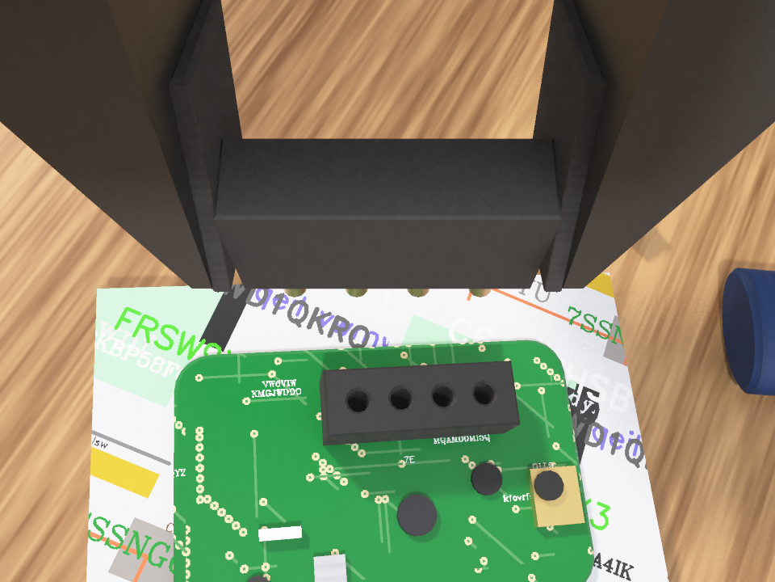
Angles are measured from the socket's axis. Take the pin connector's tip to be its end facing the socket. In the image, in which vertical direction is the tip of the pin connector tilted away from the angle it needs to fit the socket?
Down
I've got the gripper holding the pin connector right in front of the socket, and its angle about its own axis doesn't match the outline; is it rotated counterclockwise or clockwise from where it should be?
It's rotated 5° clockwise from where it should be.
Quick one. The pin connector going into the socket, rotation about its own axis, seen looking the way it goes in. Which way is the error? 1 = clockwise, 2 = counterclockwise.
1
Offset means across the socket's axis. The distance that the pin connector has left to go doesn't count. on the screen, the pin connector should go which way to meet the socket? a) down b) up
a
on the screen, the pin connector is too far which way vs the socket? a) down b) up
b
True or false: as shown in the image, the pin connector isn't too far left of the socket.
False
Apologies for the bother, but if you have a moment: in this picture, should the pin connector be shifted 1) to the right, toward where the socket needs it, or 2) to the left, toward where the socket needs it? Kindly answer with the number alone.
1
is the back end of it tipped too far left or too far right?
left
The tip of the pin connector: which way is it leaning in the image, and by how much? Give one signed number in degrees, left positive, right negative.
-9°
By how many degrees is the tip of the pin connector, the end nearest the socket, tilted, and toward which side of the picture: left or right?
9° to the right
